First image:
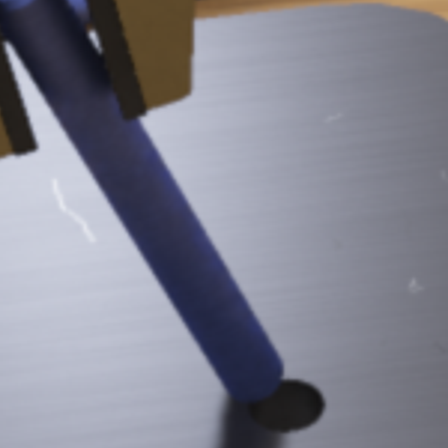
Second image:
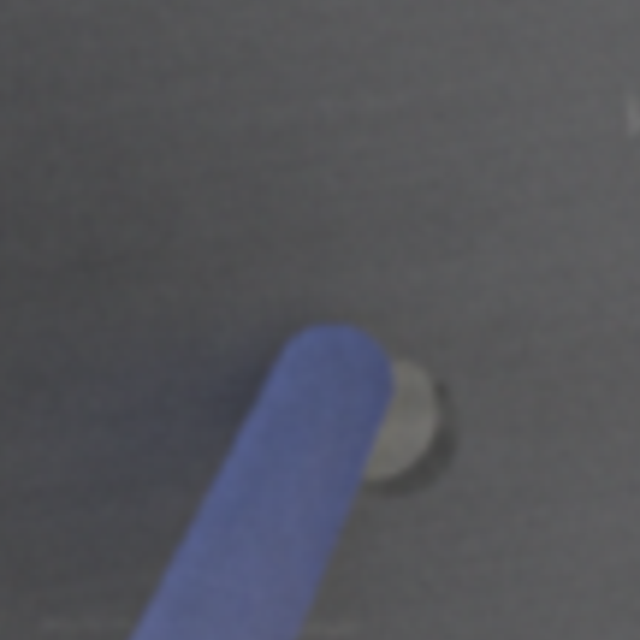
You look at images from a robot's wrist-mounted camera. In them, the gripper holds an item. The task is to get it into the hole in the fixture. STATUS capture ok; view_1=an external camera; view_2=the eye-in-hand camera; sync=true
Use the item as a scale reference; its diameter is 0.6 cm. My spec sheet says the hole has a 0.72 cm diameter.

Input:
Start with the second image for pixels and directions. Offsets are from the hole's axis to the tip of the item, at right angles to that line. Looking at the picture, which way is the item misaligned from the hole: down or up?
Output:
Up
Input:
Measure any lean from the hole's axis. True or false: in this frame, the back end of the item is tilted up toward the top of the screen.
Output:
False
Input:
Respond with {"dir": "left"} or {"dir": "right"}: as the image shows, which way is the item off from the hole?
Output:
{"dir": "left"}
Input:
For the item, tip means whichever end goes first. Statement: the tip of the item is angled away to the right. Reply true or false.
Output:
true
